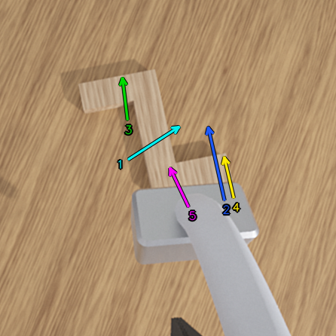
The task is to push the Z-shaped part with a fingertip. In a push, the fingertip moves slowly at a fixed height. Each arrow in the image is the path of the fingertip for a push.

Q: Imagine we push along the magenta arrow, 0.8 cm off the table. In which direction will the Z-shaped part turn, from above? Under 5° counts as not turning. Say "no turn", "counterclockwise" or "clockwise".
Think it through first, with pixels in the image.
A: The push goes from (188, 206) to (170, 168).
In the image, it goes mostly up.
The center of mass is at (153, 132).
The push's line passes through the center of mass.
Pushing up, through the center of mass, slides it with almost no turn.
Answer: no turn
